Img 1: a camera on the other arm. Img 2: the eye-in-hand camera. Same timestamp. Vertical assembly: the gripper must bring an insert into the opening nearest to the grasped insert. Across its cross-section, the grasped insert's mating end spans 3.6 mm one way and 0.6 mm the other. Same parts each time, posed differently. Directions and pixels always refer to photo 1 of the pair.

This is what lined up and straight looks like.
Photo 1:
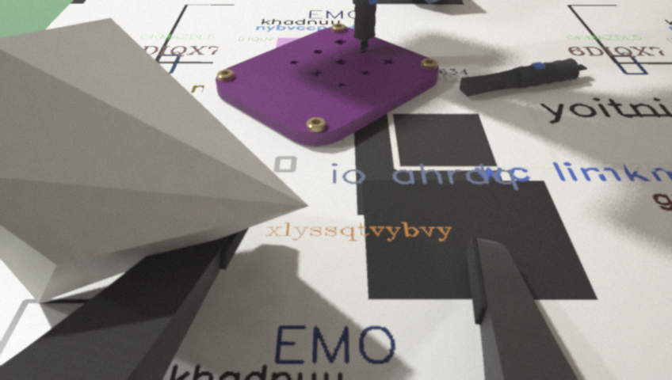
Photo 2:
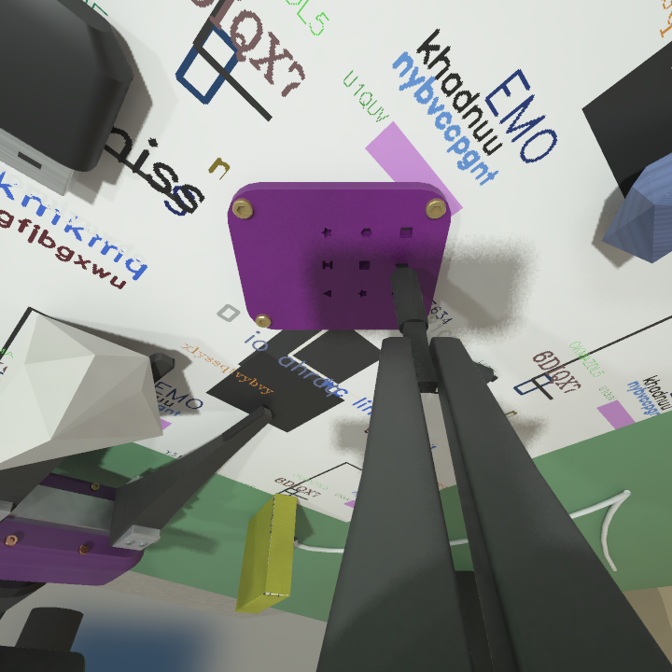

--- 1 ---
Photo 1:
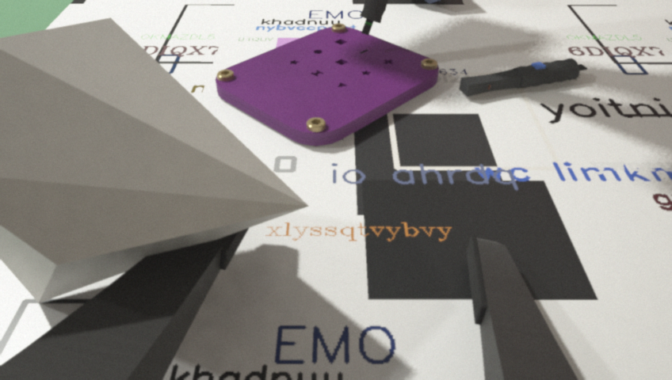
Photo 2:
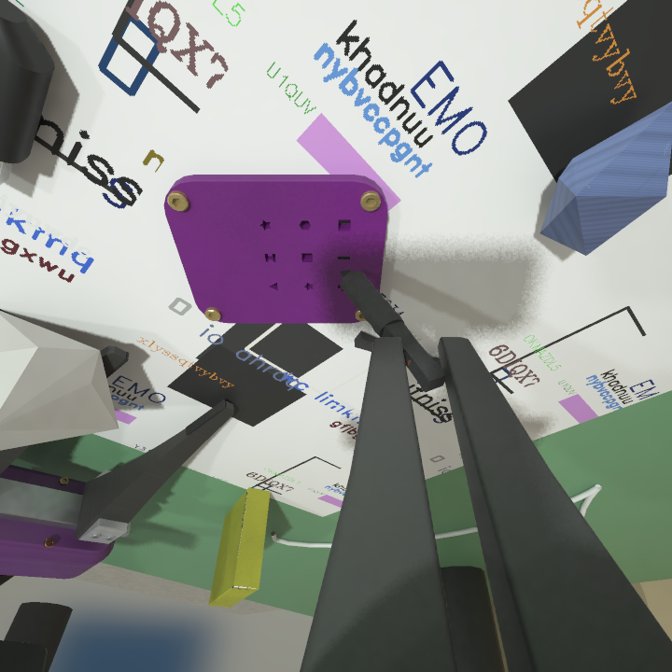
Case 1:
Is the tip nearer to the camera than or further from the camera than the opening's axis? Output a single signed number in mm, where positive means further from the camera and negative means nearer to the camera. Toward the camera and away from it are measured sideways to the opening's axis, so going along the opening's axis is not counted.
-0.1

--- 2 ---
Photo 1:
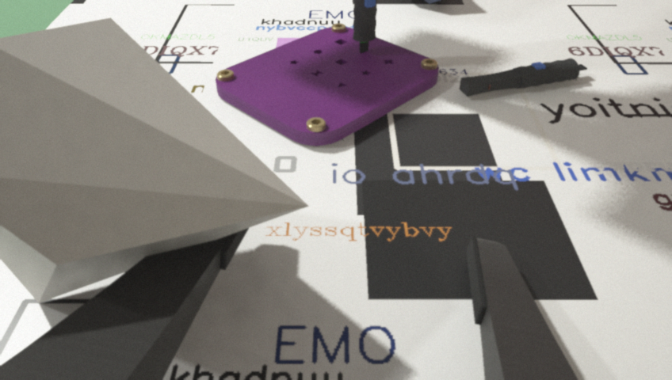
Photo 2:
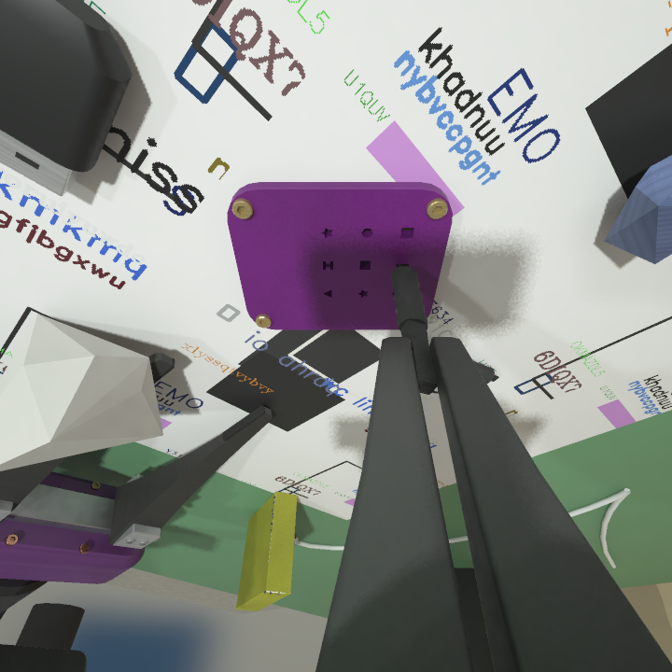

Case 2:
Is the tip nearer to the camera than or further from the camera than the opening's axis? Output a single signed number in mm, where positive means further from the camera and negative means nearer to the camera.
0.0

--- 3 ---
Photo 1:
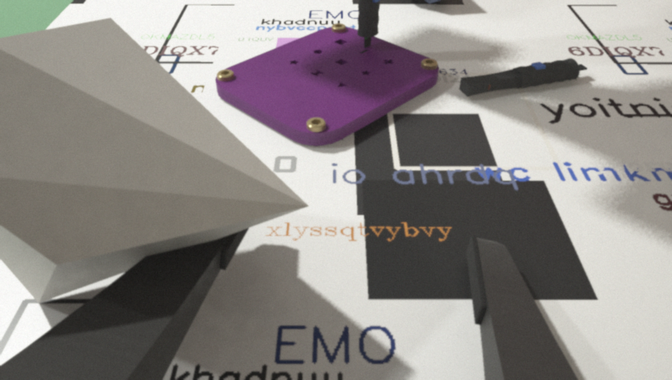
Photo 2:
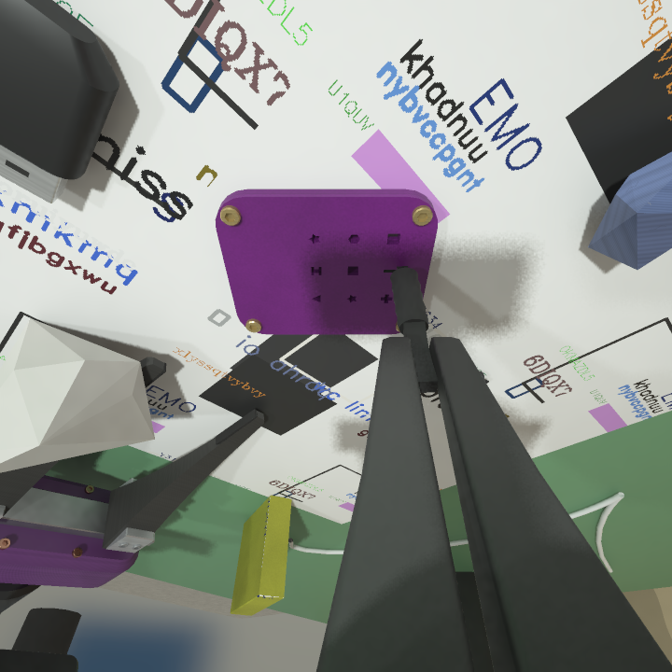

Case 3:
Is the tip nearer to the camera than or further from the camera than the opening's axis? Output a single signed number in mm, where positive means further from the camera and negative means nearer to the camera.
4.0
